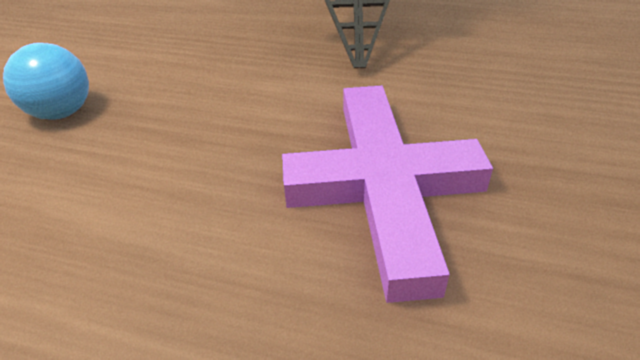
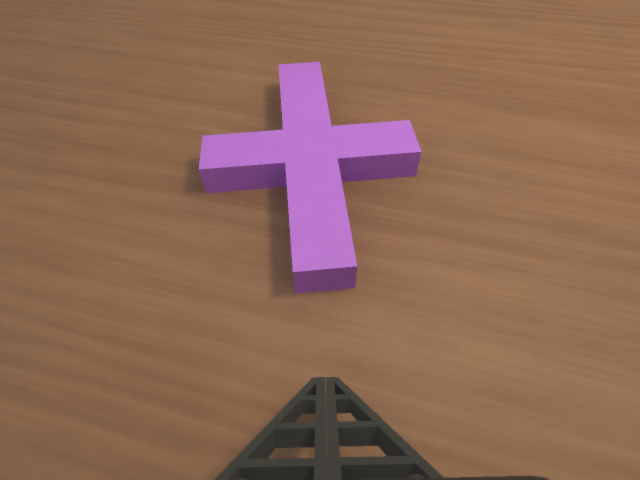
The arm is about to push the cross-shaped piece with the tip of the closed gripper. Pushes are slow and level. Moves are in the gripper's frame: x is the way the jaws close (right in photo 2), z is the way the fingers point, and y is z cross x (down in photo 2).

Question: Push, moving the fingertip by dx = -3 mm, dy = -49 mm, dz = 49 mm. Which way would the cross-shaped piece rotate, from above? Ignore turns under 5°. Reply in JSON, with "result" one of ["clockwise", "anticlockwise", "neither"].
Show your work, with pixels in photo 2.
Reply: The push goes from (325, 382) to (314, 238).
In photo 2, it goes mostly up.
The center of mass is at (309, 156).
The push's line passes through the center of mass.
Pushing up, through the center of mass, slides it with almost no turn.
Answer: {"result": "neither"}

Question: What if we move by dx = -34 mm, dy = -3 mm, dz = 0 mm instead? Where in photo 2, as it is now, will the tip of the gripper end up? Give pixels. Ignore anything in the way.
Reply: (234, 377)
